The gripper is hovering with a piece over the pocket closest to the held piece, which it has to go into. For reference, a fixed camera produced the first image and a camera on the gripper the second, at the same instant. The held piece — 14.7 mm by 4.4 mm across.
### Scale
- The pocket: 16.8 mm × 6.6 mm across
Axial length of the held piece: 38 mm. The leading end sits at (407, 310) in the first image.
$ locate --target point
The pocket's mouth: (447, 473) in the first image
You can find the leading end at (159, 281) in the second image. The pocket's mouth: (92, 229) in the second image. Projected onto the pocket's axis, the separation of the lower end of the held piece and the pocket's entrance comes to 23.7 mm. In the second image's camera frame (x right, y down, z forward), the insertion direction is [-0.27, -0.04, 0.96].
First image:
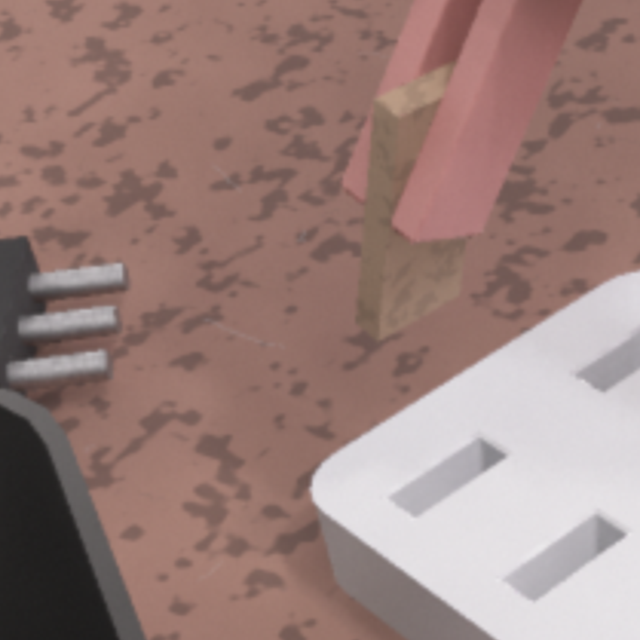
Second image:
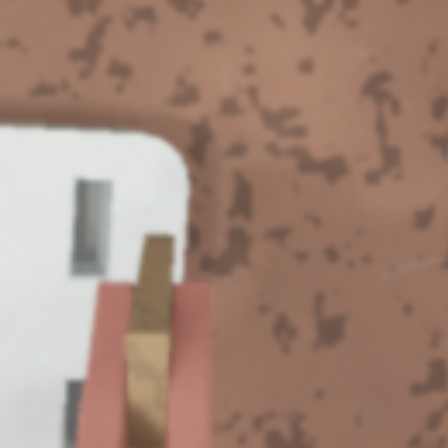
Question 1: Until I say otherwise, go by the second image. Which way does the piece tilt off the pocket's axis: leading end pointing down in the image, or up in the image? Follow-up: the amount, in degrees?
Up, 6°
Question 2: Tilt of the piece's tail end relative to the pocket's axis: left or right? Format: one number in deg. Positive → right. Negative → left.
-15
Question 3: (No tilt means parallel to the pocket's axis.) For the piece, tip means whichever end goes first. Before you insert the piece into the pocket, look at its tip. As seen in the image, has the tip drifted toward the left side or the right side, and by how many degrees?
The right side, 15 degrees
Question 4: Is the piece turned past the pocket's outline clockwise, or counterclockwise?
counterclockwise
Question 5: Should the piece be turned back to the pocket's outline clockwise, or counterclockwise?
clockwise
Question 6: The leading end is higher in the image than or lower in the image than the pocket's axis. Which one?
Lower
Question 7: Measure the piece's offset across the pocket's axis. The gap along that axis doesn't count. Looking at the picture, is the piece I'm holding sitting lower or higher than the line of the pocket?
lower
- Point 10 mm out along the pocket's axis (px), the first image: (435, 419)
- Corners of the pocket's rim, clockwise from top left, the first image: (385, 494), (478, 433), (508, 453), (414, 515)
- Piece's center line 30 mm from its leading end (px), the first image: (426, 135)
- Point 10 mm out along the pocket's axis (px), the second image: (102, 240)
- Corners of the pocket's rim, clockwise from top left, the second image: (75, 178), (114, 179), (109, 278), (70, 277)
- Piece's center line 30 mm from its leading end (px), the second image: (150, 367)
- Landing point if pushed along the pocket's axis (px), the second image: (127, 248)
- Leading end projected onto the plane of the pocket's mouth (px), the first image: (437, 444)
